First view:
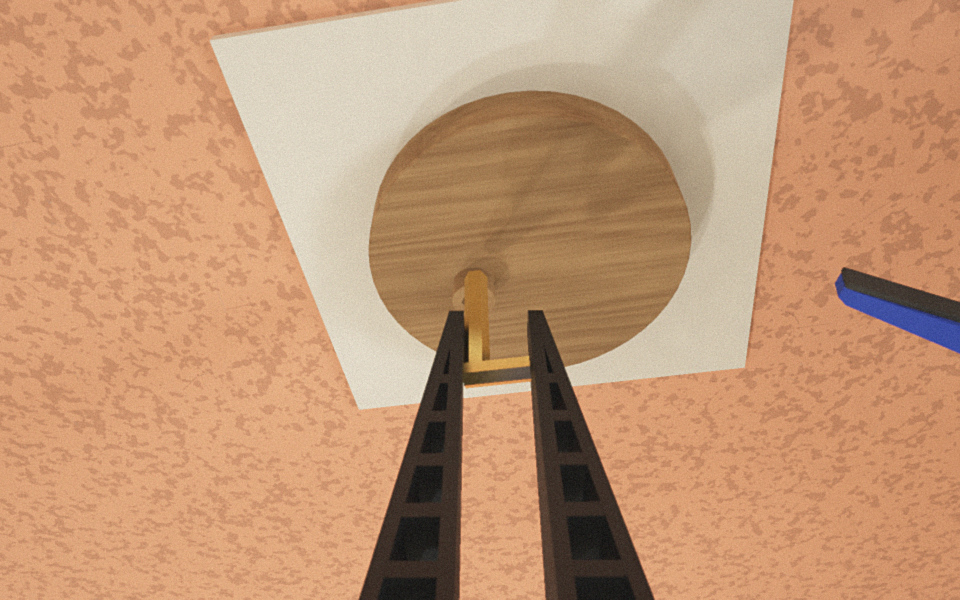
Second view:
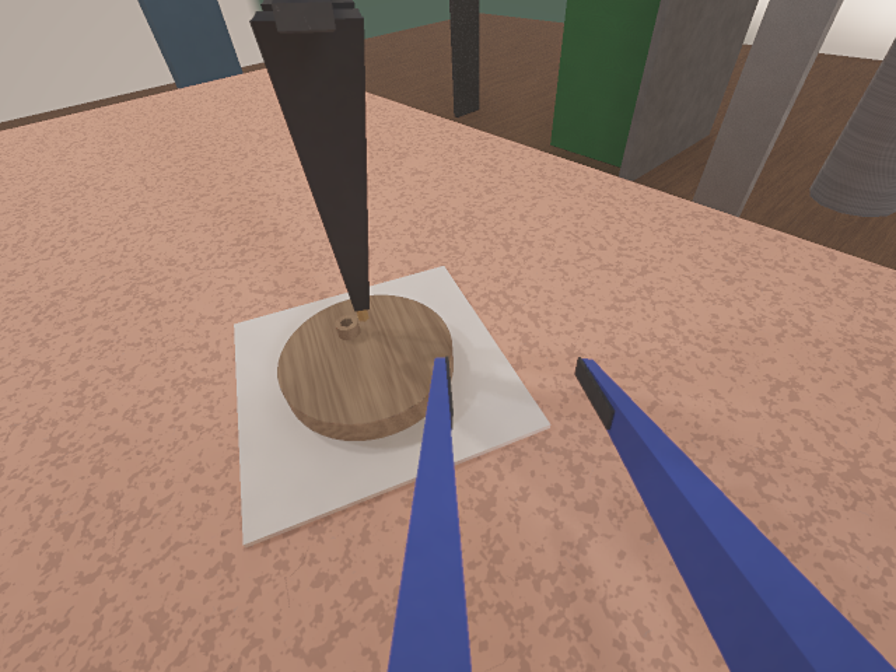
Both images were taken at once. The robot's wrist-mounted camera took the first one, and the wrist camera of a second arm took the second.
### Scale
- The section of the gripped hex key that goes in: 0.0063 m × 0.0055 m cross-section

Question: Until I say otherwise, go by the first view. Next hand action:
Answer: Shift the gripped hex key 0.6 mm left and 9.4 mm to the far side. Then guide it straight in.
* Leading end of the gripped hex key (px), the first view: (475, 277)
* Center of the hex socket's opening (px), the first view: (473, 301)
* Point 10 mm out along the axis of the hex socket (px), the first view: (474, 325)
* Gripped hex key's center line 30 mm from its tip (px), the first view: (477, 356)
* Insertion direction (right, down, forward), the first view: [-0.01, -0.66, 0.75]
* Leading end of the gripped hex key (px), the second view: (363, 318)
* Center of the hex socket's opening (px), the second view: (346, 322)
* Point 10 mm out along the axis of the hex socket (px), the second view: (342, 308)
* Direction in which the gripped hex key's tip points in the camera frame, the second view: [0.06, 0.70, 0.71]
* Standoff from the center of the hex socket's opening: 1.0 mm
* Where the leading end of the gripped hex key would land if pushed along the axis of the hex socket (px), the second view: (364, 319)
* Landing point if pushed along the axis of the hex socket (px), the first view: (475, 275)
